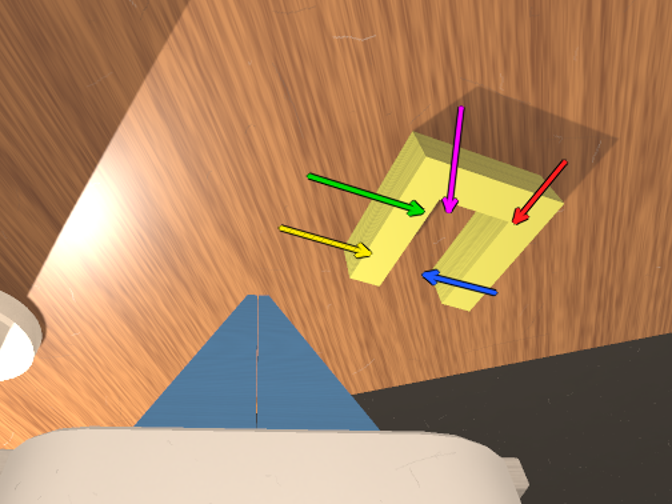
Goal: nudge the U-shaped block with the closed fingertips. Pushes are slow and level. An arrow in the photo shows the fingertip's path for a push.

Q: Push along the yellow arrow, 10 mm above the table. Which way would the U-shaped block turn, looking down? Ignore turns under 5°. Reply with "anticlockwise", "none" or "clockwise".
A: anticlockwise

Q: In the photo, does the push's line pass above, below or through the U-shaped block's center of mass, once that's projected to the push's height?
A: Below it

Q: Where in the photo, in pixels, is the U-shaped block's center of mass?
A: (449, 219)

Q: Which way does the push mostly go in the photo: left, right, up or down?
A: right
